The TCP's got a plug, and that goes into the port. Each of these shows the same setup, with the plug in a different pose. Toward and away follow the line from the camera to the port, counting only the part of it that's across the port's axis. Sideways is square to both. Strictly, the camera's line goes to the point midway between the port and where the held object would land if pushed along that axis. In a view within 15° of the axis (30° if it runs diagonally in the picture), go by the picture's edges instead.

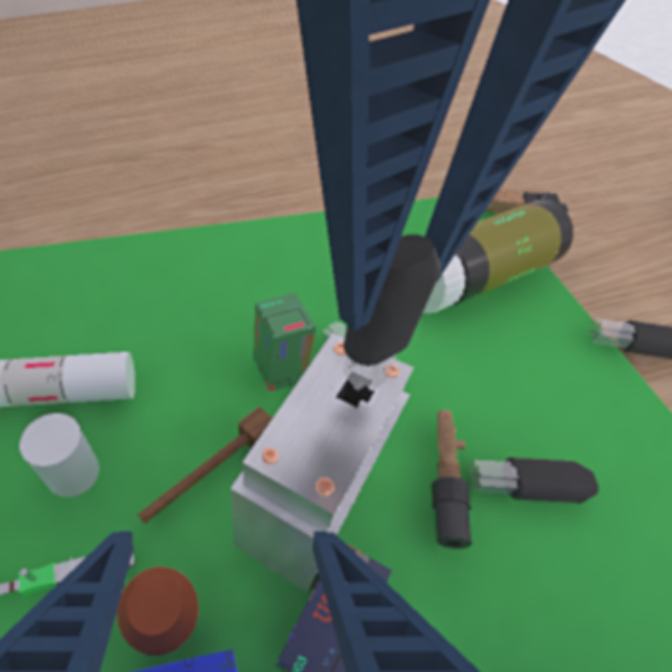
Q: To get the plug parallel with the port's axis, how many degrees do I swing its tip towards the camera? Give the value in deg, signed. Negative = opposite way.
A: 7
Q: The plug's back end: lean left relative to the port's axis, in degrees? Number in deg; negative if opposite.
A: 1
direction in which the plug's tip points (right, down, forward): [0.09, 0.49, 0.87]

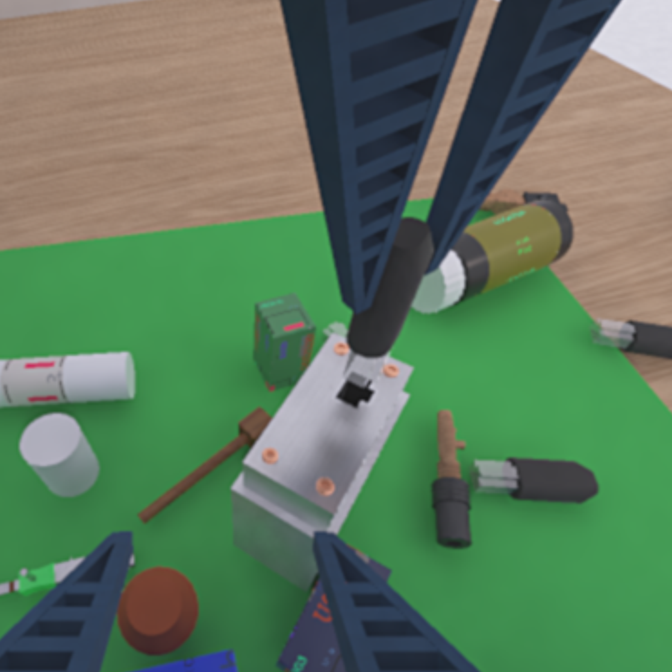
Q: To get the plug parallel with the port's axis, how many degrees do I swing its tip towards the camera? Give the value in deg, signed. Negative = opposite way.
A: 0
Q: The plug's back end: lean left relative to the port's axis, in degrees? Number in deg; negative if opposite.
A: 0
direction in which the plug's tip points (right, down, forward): [0.03, 0.58, 0.82]

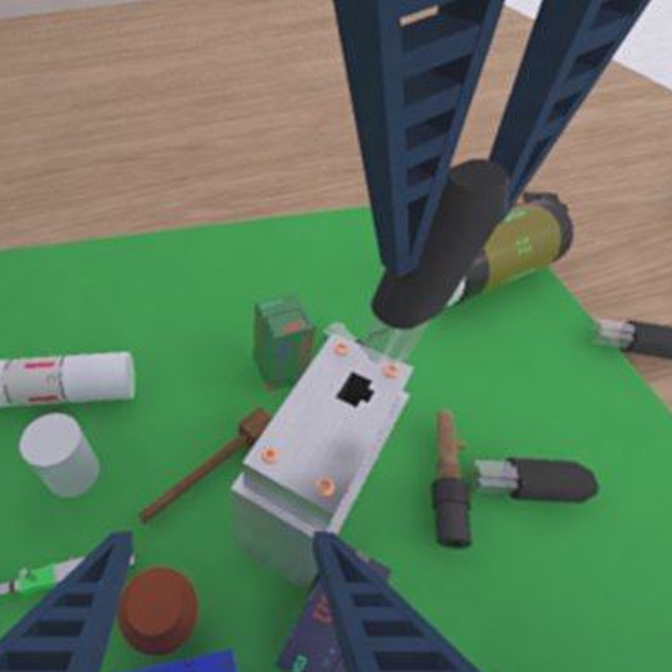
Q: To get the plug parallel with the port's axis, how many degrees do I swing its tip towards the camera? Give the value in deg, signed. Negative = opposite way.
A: 0
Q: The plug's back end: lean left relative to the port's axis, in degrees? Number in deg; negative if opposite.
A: -5
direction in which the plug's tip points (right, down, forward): [-0.05, 0.55, 0.84]

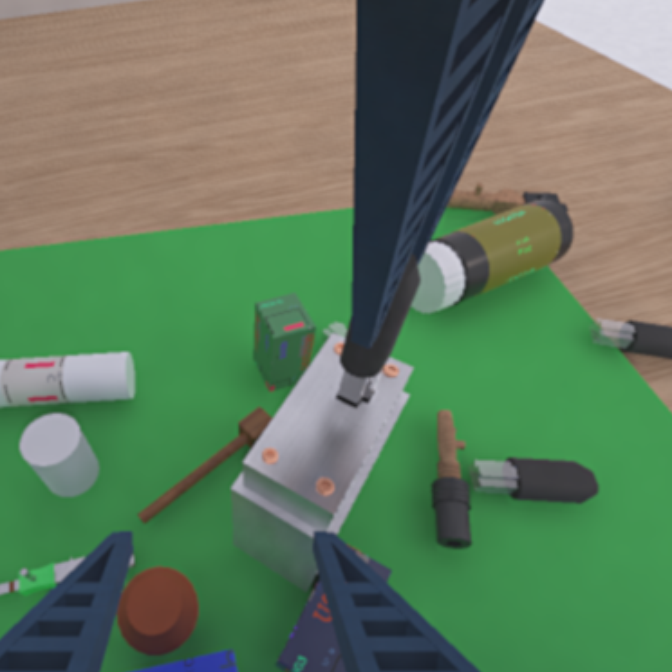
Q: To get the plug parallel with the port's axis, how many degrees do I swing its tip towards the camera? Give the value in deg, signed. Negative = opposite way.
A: 0
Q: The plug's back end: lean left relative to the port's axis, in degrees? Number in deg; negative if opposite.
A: 0
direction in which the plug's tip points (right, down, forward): [0.03, 0.58, 0.82]
